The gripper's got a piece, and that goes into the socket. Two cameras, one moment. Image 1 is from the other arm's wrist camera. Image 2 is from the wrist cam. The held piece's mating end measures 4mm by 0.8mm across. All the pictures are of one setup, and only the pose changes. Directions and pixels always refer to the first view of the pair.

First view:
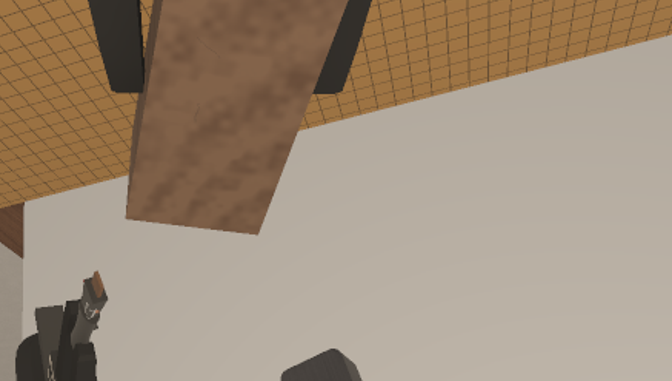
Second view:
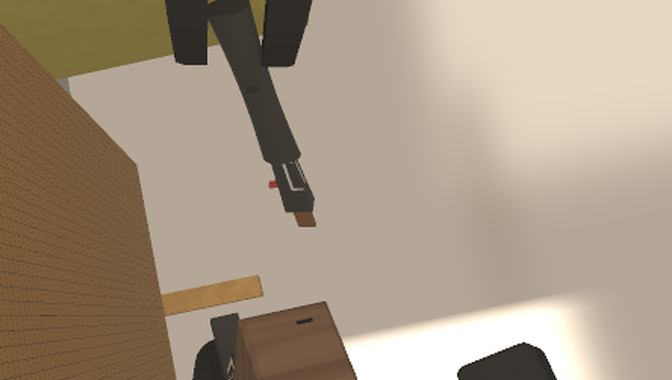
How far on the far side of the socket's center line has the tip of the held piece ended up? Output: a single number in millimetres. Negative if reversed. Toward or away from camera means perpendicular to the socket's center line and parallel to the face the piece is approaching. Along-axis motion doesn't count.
-0.6
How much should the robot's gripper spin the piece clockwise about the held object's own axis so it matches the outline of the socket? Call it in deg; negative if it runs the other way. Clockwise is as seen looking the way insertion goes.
-26
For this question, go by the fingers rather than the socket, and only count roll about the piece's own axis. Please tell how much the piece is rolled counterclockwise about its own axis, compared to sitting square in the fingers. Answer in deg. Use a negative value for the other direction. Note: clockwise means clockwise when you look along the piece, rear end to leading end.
-11
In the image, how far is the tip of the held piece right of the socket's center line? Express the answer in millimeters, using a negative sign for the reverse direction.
-8.0
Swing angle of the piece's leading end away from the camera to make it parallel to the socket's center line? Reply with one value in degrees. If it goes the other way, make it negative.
+19

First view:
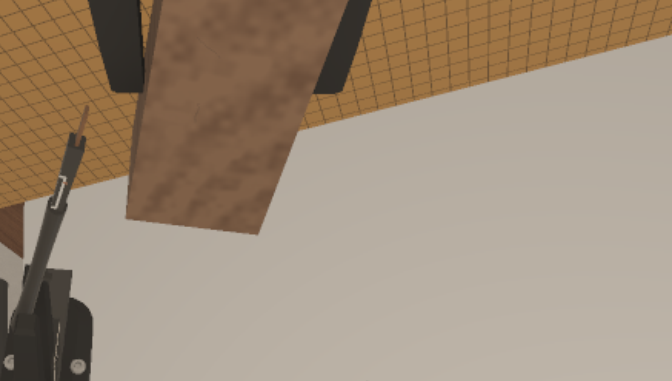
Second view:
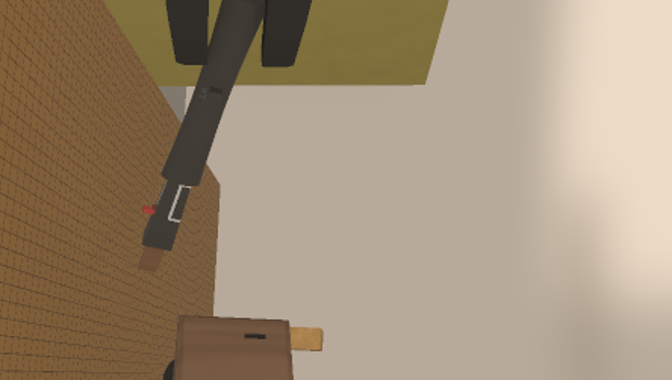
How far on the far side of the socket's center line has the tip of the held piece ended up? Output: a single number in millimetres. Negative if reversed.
+22.4
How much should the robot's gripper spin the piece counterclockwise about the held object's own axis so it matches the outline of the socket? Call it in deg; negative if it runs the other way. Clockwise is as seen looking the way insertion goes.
-1
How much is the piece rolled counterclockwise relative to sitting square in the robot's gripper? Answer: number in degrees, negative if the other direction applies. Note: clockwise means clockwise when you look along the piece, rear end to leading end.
+3
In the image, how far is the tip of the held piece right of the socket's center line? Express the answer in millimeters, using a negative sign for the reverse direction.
-15.5
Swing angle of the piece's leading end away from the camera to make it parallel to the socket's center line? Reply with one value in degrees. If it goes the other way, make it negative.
-14
